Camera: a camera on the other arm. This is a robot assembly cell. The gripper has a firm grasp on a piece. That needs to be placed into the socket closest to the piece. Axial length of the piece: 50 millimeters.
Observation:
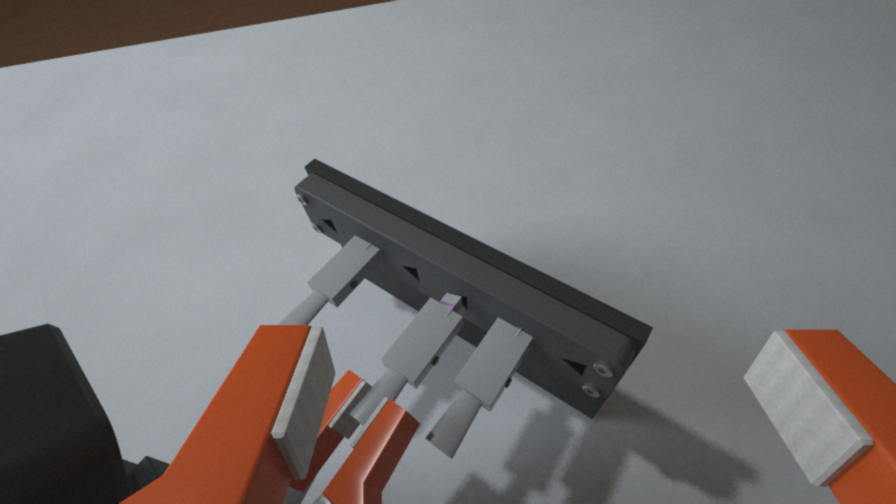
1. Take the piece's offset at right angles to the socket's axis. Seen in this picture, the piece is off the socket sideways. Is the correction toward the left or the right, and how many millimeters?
Toward the right, 1 mm
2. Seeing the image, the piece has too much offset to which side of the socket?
The left
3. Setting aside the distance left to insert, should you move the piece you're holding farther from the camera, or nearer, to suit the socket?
Farther
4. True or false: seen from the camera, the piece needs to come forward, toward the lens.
False
